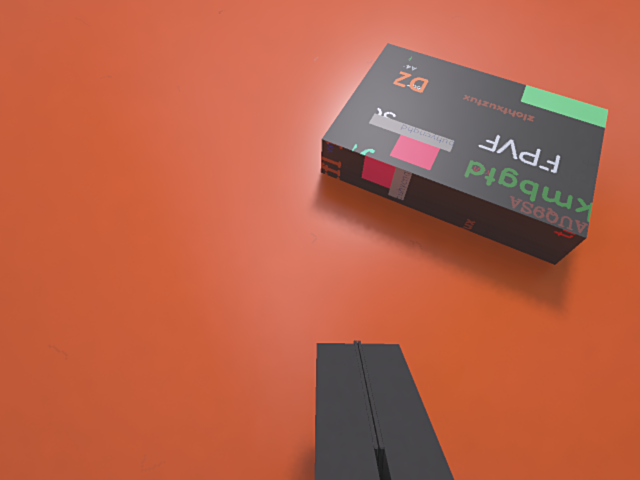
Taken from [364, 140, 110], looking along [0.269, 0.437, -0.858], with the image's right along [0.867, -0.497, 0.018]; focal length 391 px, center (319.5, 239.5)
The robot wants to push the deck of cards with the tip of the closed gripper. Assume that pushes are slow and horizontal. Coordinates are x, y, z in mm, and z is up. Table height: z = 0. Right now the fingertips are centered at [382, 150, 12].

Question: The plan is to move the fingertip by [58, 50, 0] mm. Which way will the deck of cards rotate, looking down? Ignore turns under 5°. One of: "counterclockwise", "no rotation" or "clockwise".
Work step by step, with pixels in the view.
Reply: The push goes from [355, 384] to [421, 157].
In the view, it goes mostly up.
The center of mass is at [462, 141]. Projected to the push's height, it's at [465, 133].
The push's line passes left of the center of mass.
Pushing up, left of the center of mass, turns it clockwise.
Answer: clockwise

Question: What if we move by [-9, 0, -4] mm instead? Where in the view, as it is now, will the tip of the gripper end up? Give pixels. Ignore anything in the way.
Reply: [323, 406]

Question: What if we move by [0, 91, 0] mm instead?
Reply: [211, 139]
